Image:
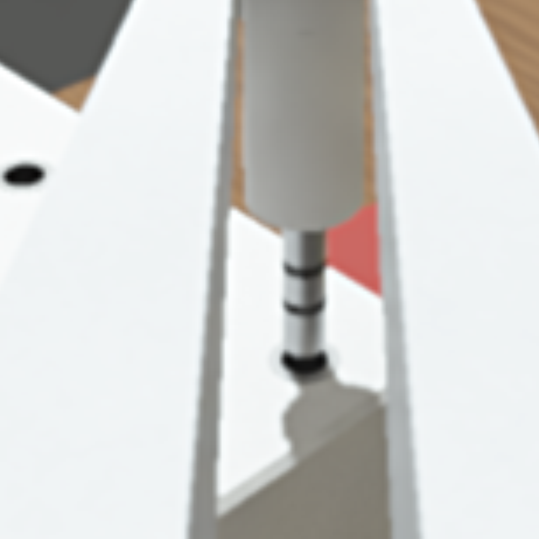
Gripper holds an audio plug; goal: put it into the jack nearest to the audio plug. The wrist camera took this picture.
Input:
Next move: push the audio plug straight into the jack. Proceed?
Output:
Yes. It's lined up and straight, so push it straight in.
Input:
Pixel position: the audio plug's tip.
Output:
(304, 346)
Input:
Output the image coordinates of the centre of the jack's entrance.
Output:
(304, 360)
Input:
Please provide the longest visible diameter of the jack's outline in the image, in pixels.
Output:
49 px
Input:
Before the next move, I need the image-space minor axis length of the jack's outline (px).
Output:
32 px
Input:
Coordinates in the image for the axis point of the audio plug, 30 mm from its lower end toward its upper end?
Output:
(304, 12)
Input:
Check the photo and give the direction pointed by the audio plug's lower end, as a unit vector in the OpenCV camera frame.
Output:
[0.00, 0.93, 0.37]
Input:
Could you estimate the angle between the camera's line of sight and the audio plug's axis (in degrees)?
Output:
52°
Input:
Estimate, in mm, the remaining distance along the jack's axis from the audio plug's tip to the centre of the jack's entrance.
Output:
1.3 mm
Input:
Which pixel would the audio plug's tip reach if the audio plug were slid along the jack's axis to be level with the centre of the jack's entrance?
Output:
(304, 360)
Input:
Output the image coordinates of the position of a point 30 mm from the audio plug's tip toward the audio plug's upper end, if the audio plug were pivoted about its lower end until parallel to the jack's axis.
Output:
(303, 12)
